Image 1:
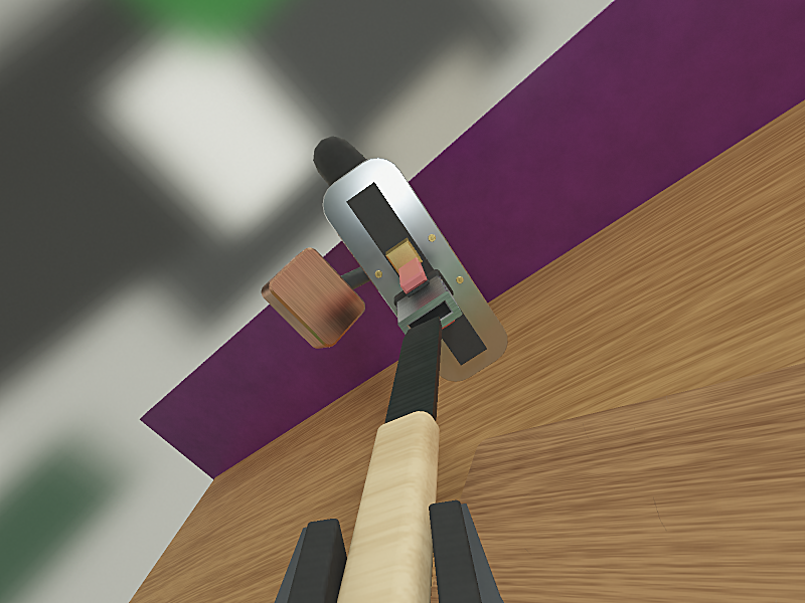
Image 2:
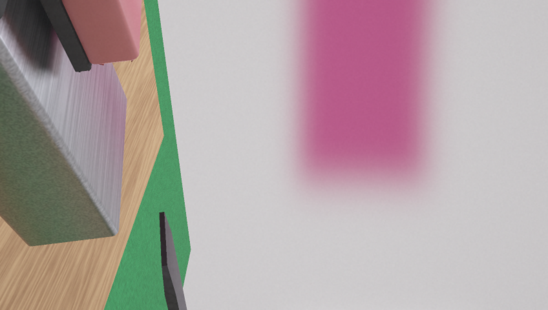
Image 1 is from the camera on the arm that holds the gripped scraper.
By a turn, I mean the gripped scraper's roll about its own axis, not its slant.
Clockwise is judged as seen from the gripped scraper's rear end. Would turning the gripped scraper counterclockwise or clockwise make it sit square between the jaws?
Clockwise
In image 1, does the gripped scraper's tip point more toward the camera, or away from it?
Away
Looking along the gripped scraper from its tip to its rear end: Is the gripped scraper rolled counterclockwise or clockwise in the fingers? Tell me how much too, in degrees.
21° clockwise
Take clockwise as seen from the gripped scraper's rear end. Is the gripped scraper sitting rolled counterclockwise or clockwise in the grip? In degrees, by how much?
21° counterclockwise
